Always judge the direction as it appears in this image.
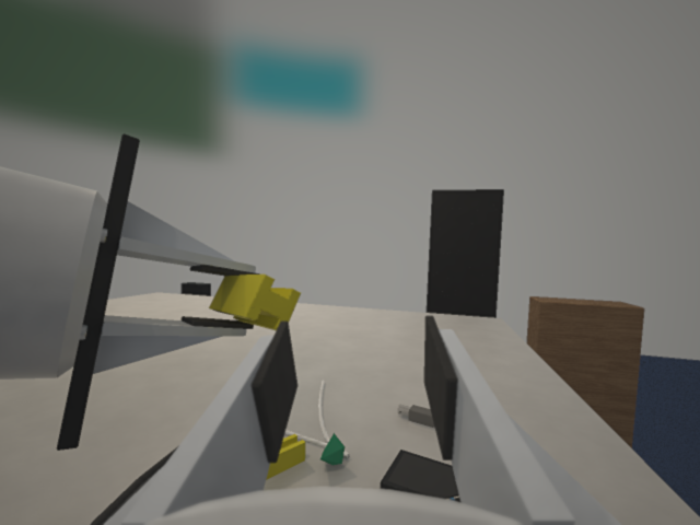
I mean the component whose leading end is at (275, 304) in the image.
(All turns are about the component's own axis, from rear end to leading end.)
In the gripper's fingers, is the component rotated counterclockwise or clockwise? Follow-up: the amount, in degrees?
Clockwise, 17°
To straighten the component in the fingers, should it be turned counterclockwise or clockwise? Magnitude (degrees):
Counterclockwise, 17°
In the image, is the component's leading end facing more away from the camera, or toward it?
Toward
